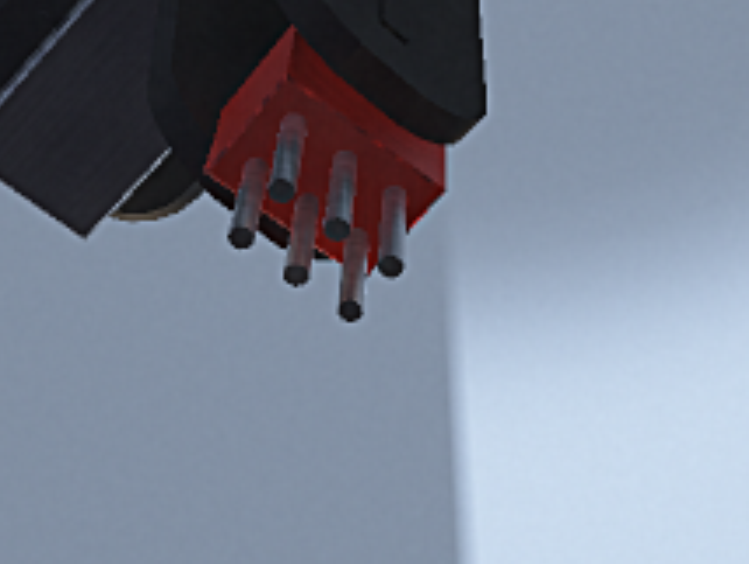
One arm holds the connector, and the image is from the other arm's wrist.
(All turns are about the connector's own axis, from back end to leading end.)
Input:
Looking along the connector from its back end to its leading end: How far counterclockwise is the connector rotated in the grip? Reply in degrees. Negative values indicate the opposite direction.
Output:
-4
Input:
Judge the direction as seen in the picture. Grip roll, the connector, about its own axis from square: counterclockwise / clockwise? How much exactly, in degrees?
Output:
4 degrees counterclockwise
